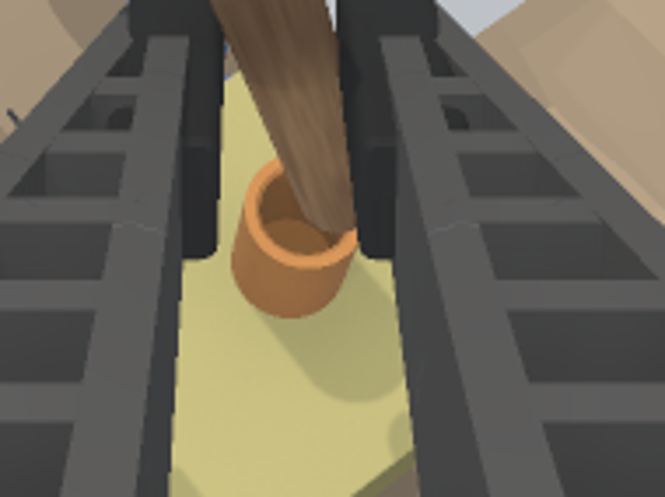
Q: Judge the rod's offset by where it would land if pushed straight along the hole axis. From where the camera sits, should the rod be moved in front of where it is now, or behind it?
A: behind

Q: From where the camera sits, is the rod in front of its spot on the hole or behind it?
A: in front

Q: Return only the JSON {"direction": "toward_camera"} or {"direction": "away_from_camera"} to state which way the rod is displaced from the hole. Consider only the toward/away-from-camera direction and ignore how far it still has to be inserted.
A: {"direction": "toward_camera"}

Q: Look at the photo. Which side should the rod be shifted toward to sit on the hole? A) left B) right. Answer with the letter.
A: A

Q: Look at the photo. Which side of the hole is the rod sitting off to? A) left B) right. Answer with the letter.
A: B

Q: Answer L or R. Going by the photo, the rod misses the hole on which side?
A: R

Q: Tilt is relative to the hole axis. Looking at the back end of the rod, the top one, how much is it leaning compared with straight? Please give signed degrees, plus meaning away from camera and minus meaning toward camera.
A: -10.1°

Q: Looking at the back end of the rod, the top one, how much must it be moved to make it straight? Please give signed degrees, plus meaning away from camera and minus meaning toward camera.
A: +10.1°

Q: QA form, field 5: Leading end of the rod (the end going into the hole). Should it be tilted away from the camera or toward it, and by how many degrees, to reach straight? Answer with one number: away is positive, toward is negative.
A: -10.1°

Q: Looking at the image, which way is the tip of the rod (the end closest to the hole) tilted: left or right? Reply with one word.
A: right

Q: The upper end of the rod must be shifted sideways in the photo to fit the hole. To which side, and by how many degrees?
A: Right, 11.3°

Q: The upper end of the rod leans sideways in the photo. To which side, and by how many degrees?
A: Left, 11.3°
